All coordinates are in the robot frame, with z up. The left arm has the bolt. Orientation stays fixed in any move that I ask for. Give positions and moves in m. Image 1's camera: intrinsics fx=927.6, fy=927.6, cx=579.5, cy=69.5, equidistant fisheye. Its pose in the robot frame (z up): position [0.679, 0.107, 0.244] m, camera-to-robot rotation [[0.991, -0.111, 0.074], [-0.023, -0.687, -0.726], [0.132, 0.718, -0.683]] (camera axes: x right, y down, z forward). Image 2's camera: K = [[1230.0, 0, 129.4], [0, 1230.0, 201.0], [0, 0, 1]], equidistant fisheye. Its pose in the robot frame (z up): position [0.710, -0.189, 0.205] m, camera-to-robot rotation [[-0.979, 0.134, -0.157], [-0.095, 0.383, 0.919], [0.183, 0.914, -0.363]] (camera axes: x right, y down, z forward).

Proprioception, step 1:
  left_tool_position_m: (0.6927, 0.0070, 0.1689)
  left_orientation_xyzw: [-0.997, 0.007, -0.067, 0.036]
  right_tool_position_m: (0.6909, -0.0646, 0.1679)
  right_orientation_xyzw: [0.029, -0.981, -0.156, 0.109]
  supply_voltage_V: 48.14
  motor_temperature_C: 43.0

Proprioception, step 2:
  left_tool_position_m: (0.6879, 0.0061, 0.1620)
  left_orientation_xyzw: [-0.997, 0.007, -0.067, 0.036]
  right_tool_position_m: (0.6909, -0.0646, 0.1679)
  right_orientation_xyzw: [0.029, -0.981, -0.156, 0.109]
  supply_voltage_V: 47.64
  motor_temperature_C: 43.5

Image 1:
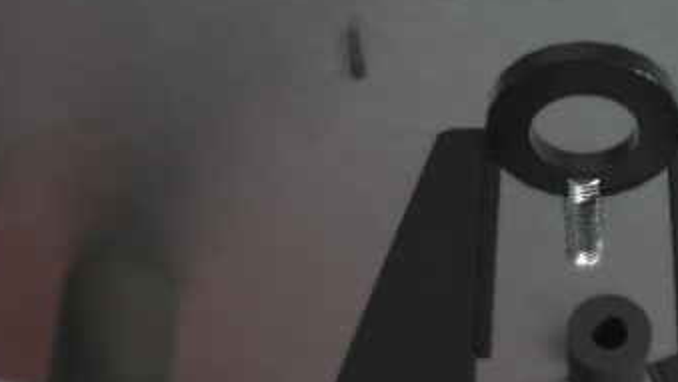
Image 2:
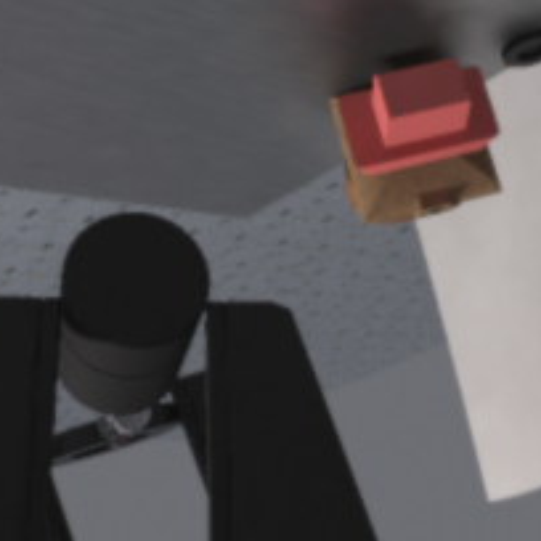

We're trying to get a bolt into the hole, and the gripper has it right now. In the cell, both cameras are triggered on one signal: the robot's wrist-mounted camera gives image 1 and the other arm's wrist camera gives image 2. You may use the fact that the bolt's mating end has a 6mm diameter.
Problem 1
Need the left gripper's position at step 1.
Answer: (0.6927, 0.0070, 0.1689)
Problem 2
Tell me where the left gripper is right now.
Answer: (0.6879, 0.0061, 0.1620)
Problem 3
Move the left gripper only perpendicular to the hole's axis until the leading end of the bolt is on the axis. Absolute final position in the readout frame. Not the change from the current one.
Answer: (0.6926, 0.0060, 0.1632)
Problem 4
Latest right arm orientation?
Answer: [0.029, -0.981, -0.156, 0.109]
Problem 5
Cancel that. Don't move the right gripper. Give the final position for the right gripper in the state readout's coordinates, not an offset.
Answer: (0.6909, -0.0646, 0.1679)
